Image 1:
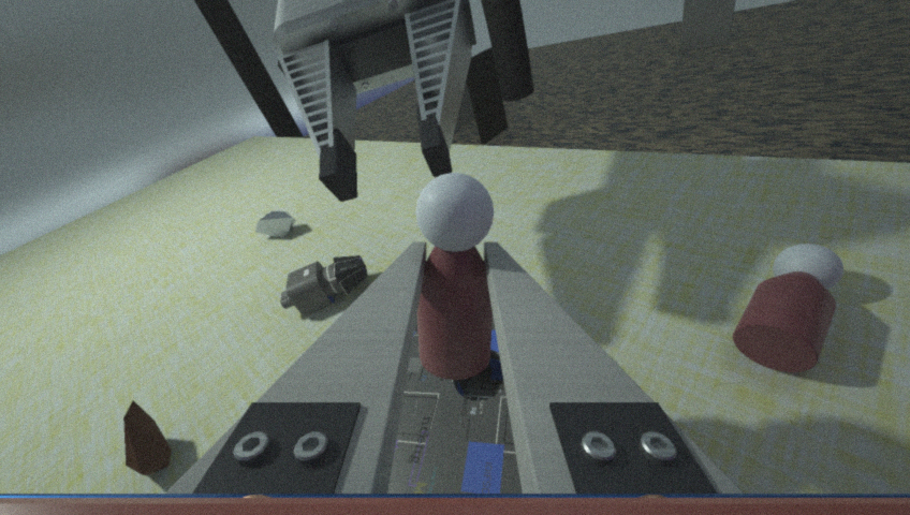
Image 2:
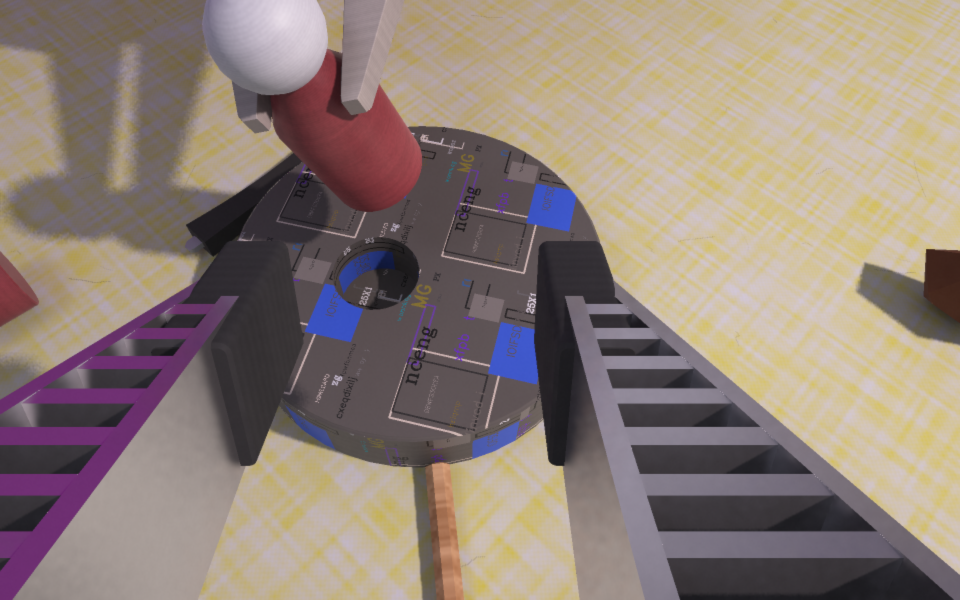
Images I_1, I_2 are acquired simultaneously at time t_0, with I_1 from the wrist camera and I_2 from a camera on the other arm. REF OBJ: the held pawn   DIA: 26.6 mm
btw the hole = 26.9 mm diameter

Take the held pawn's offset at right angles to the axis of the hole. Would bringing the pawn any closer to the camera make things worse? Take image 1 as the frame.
Yes

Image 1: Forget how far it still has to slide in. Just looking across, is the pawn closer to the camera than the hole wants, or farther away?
closer

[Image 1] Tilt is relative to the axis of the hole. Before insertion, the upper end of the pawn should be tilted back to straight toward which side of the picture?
Left

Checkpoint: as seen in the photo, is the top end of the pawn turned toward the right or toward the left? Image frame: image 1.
right

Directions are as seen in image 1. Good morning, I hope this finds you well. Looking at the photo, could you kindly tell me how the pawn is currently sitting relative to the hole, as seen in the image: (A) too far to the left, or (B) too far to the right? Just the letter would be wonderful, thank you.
A

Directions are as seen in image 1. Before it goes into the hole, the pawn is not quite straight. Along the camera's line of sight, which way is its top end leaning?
Away from the camera

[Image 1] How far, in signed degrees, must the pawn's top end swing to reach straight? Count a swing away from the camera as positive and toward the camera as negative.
-7°
